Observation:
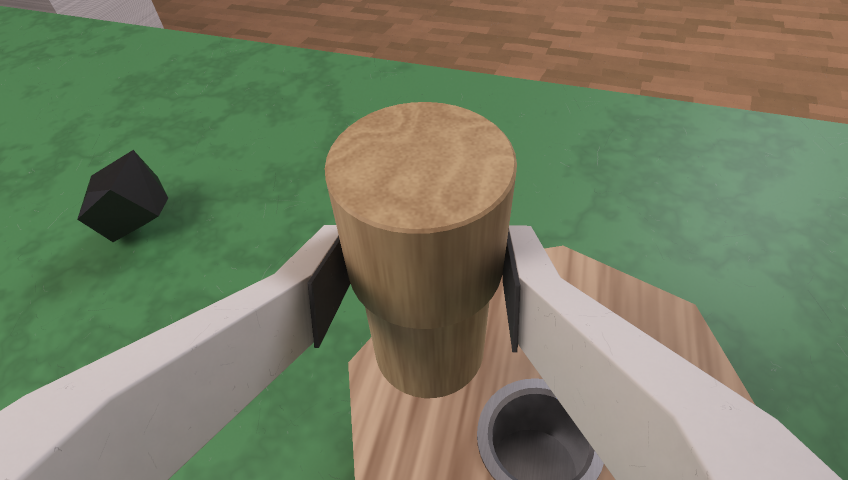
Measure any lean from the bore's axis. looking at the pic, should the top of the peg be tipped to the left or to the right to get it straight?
left
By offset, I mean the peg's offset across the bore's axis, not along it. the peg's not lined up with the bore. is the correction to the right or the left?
to the right
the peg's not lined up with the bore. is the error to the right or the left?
to the left
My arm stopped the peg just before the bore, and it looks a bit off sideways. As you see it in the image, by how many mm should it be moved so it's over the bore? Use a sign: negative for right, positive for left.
-31.3 mm
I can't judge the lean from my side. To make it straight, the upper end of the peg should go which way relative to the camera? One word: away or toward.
away
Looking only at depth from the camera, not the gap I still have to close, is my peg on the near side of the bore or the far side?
It's on the far side.
